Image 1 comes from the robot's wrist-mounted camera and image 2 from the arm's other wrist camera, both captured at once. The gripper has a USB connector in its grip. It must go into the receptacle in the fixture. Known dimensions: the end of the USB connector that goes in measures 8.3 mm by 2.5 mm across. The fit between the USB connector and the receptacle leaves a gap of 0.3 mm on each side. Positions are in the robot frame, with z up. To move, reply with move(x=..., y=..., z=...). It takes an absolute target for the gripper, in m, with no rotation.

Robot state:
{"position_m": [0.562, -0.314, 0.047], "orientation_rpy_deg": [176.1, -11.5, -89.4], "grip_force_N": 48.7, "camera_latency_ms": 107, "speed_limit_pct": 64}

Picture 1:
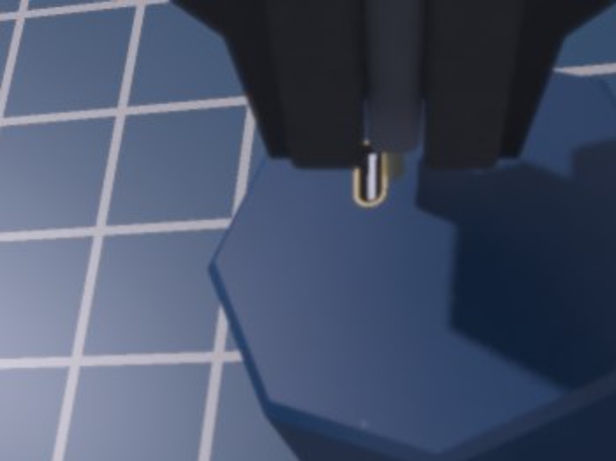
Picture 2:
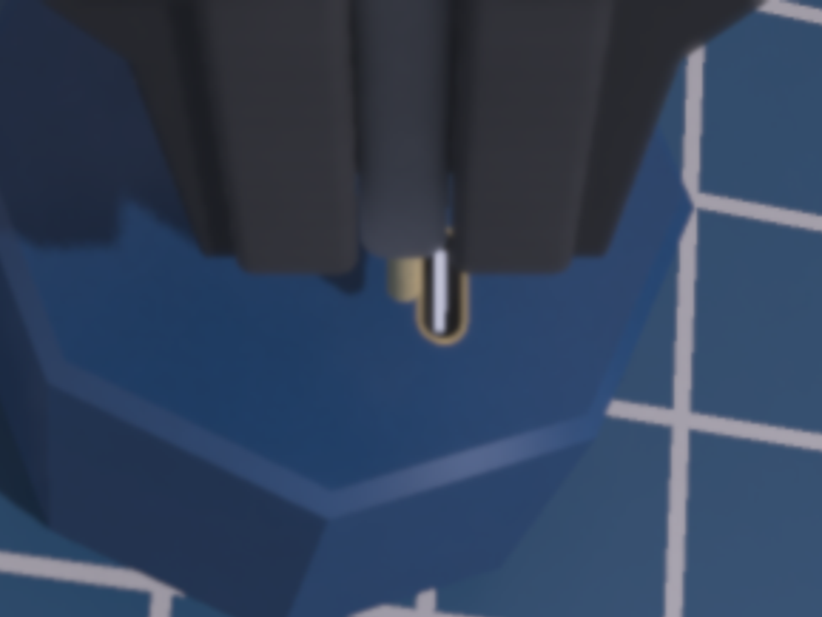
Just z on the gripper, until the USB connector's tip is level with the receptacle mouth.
move(x=0.562, y=-0.314, z=0.044)
